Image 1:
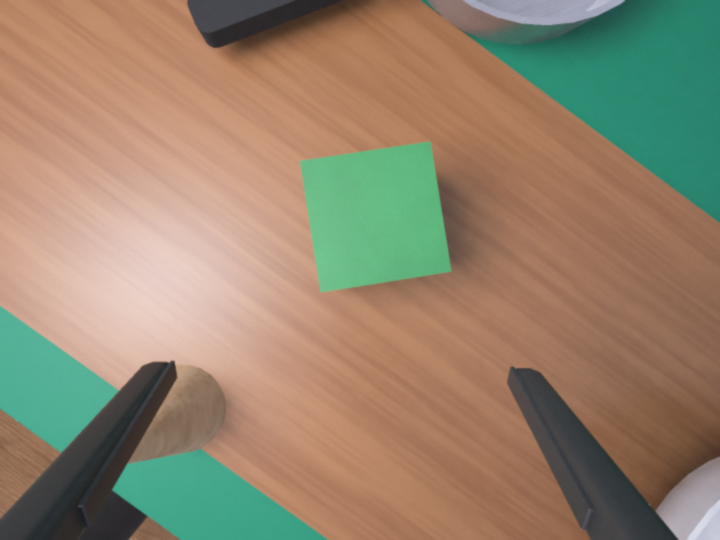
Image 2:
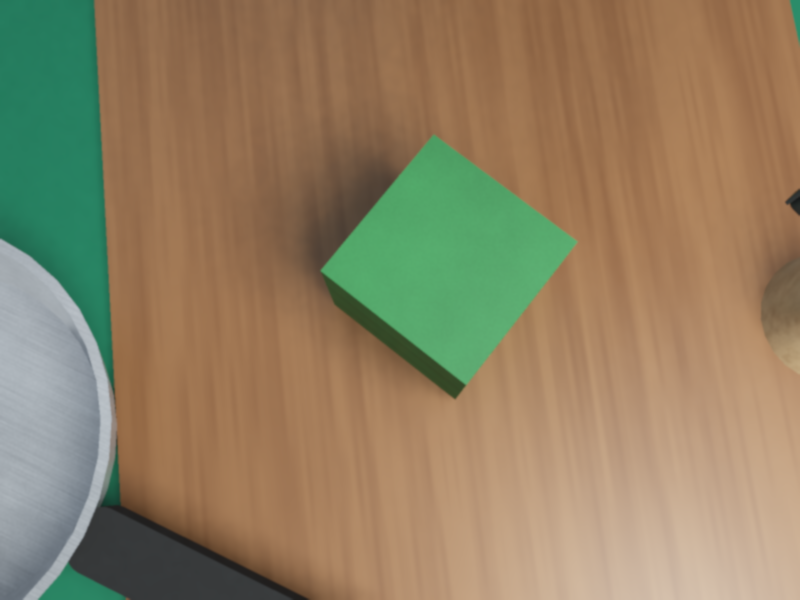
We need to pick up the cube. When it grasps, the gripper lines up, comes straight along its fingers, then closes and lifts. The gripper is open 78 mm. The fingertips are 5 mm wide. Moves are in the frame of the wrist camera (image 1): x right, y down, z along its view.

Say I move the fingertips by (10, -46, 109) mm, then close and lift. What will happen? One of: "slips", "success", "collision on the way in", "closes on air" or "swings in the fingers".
success

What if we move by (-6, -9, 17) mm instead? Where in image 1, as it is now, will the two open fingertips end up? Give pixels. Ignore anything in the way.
(181, 319) and (464, 325)

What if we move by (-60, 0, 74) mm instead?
(106, 326) and (298, 330)

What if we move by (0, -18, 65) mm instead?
(249, 282) and (449, 286)

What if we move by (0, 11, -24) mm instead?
(117, 464) and (554, 469)

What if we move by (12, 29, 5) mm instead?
(233, 482) and (547, 485)

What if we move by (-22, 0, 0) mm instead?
(83, 368) and (417, 374)
